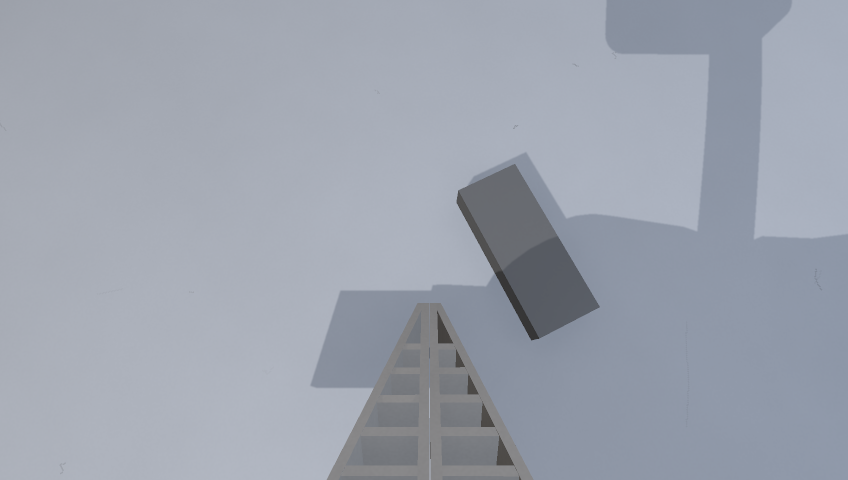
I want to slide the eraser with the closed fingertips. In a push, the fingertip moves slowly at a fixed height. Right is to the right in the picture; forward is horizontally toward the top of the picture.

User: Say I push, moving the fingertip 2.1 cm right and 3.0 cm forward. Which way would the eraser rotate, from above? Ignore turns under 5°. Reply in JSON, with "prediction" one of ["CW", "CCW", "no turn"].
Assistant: {"prediction": "CW"}

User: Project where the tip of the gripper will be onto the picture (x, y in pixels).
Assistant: [494, 223]

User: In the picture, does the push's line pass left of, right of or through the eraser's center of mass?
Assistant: Left of it

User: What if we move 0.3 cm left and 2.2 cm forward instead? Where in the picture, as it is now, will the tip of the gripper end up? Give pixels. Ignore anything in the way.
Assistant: [418, 247]

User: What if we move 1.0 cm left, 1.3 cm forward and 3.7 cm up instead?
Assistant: [387, 246]

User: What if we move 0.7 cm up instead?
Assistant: [429, 315]

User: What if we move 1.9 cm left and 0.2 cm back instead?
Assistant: [365, 326]
